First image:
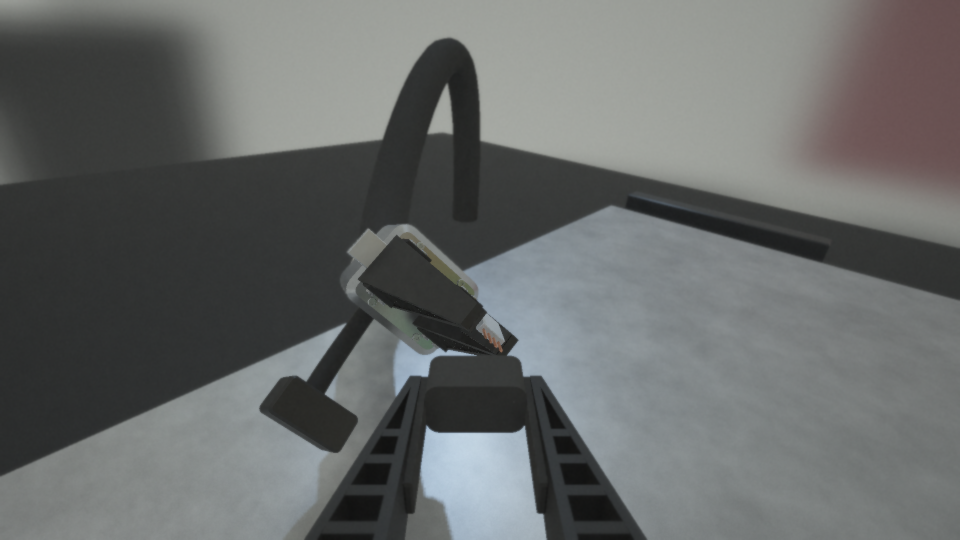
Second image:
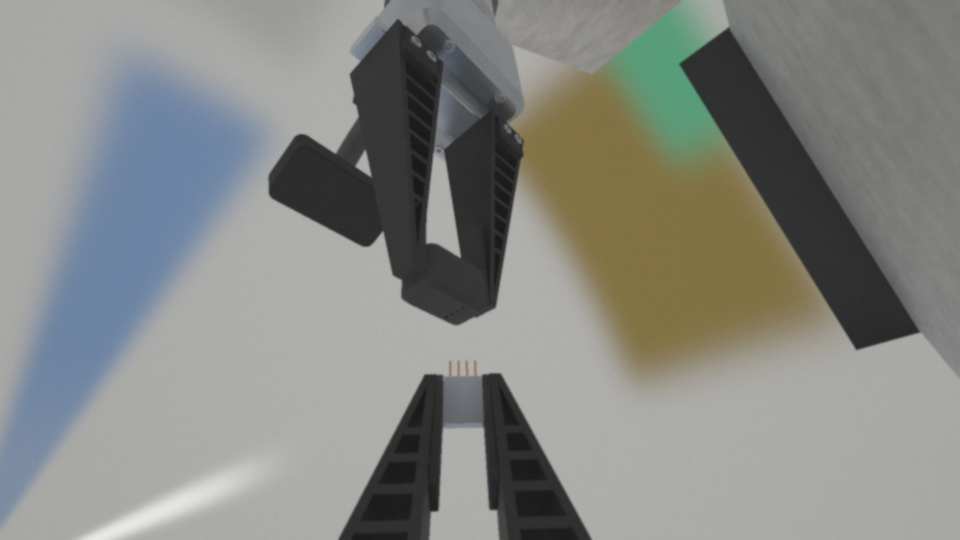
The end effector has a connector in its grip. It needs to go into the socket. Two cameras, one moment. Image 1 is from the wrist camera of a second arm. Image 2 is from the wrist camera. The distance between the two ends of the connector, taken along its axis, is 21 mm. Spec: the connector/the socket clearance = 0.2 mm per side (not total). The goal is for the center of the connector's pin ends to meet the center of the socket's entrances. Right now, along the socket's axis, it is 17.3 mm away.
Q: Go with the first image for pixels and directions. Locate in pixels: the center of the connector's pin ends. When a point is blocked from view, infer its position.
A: (493,344)
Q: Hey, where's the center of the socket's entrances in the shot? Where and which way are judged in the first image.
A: (490,373)
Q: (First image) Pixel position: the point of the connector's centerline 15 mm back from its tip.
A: (487,324)
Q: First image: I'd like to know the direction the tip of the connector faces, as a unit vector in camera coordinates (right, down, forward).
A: [0.12, 0.35, -0.93]
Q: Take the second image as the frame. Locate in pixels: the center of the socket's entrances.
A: (454,312)
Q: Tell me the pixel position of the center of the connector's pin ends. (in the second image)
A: (462,361)
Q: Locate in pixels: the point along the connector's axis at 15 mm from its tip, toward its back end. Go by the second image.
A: (463,406)
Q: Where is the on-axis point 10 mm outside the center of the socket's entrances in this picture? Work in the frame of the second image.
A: (455,339)
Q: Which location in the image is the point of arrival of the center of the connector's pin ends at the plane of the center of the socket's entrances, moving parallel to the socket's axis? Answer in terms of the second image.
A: (460,313)
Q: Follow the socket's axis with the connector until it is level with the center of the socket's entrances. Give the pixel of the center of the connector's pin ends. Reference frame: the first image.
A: (495,376)
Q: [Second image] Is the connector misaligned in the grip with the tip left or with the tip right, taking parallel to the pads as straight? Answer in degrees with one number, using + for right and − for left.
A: 0
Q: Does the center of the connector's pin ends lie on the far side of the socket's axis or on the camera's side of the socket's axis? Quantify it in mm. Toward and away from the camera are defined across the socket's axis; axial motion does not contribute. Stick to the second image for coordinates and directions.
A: 0.3 mm to the far side
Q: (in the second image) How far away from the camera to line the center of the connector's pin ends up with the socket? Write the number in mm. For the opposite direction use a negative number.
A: -0.3
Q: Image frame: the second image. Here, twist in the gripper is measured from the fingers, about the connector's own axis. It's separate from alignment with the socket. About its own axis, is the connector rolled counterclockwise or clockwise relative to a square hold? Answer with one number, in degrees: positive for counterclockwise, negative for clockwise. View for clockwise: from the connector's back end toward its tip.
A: 0
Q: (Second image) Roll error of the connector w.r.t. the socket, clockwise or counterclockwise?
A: clockwise
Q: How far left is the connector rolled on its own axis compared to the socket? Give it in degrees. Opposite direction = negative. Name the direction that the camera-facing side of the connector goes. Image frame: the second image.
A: -44
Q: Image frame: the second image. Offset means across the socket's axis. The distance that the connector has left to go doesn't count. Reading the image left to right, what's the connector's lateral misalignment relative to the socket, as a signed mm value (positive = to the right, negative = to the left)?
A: +1.9 mm
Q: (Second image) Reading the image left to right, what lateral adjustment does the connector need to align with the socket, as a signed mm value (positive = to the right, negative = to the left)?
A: -1.9 mm
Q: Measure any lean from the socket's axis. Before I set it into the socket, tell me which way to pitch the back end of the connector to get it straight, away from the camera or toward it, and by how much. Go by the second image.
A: Away from the camera by 8°
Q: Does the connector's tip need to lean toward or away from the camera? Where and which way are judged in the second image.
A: It needs to lean toward the camera.
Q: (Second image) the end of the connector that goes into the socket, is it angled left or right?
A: right
